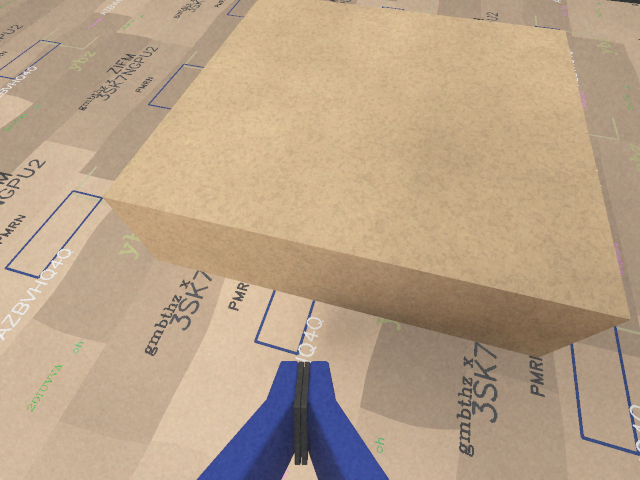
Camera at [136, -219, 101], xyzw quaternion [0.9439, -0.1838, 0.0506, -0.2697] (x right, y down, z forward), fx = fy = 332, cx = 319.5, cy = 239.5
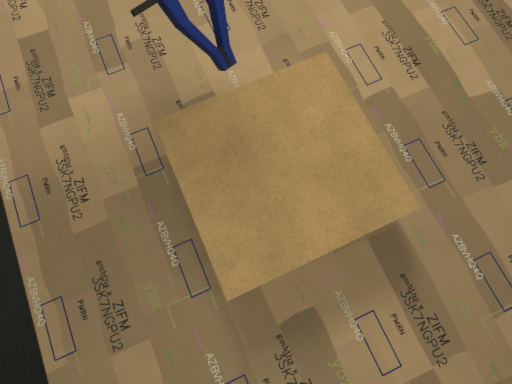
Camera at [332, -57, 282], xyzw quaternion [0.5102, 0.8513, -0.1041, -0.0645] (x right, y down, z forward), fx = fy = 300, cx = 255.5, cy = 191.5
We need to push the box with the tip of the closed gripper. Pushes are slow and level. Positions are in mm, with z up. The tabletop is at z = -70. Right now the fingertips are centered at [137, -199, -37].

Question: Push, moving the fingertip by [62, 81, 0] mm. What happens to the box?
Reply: It slides along with almost no turn.

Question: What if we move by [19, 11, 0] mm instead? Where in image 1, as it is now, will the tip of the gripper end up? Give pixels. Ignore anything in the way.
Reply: [338, 341]
